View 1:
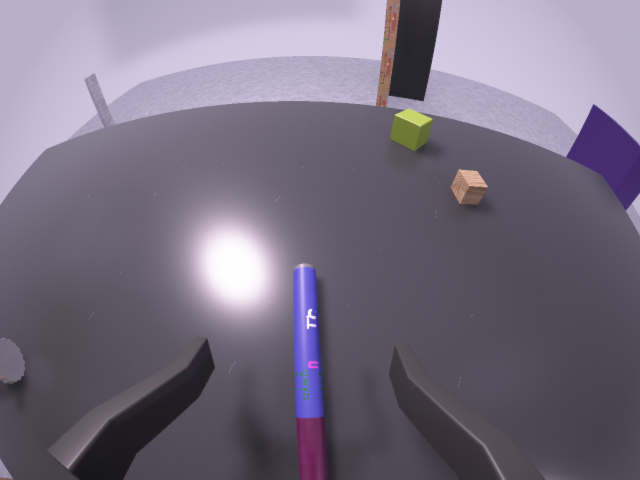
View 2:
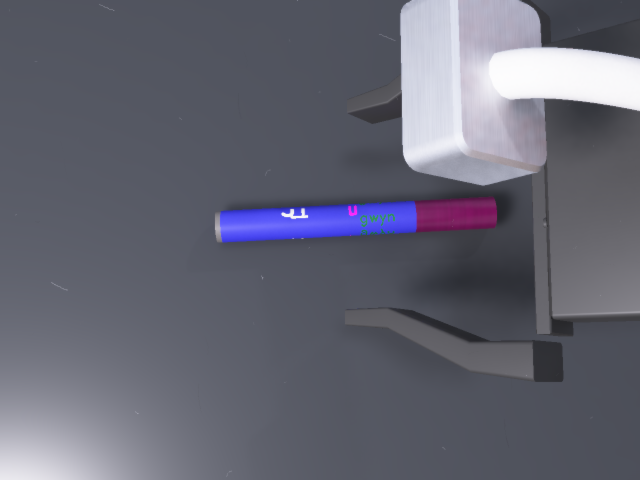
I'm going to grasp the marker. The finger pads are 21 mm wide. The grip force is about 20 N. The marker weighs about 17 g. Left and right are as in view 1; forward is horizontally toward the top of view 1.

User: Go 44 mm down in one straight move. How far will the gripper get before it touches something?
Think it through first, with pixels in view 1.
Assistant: Path of the gripper's tip: (298, 362) to (304, 371)
Height above the table: 40 mm to -4 mm
After 32 mm, a finger hits the table at (385, 379).
Answer: About 32 mm
